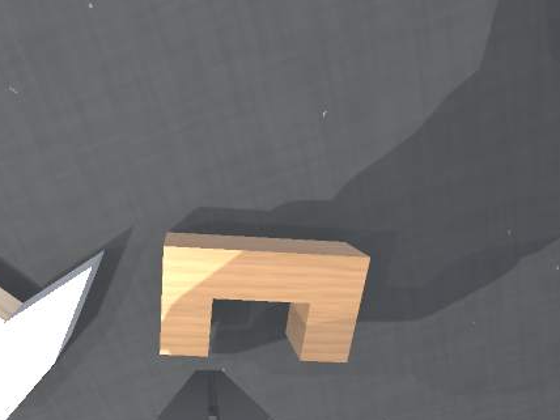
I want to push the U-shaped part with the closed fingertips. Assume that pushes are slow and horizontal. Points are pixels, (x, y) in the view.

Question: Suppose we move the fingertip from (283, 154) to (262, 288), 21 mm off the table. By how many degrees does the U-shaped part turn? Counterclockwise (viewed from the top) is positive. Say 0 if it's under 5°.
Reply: 0
